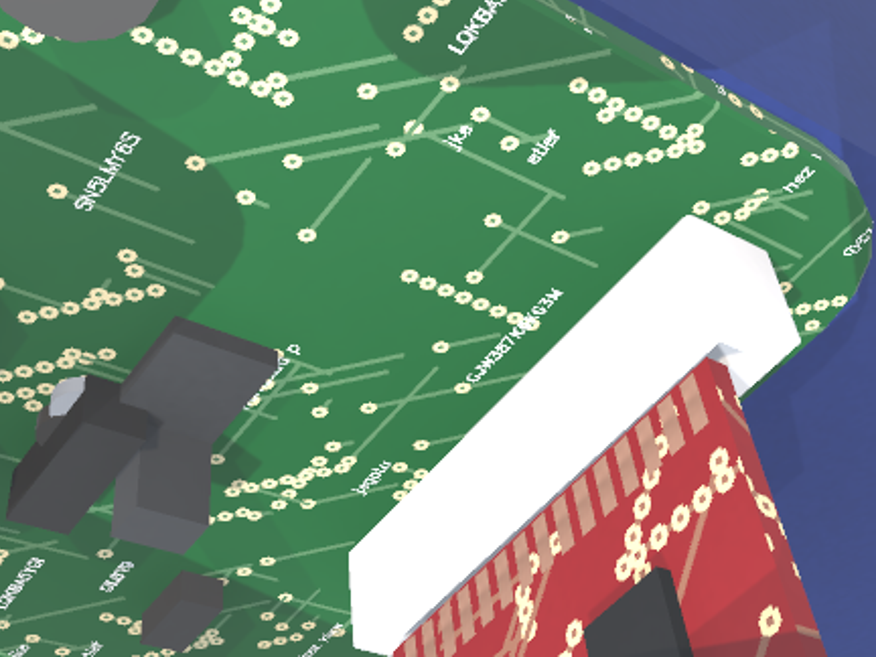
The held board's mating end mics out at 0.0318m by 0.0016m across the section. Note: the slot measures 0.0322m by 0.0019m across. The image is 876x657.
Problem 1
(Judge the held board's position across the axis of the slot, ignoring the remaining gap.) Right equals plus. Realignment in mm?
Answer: 1.0 mm
